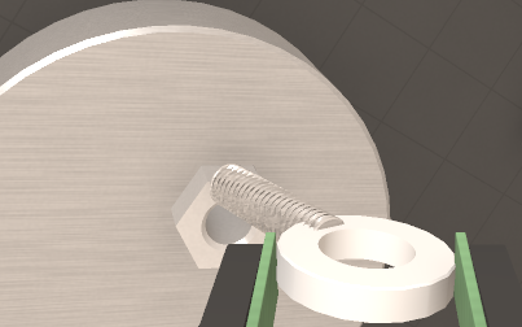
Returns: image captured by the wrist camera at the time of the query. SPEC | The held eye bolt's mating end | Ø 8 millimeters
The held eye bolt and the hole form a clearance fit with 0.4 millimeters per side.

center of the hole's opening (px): (230, 224)
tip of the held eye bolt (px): (227, 184)
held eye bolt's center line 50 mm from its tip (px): (424, 297)
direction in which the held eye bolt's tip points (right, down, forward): [-0.62, -0.15, 0.77]
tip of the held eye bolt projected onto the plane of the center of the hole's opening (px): (226, 180)
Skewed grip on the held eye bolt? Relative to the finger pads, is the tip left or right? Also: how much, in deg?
left, 40.6°
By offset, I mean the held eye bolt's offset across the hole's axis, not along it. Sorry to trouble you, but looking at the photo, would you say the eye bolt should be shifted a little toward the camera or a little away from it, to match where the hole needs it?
away
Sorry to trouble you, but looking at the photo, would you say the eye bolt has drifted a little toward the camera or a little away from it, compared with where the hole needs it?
toward
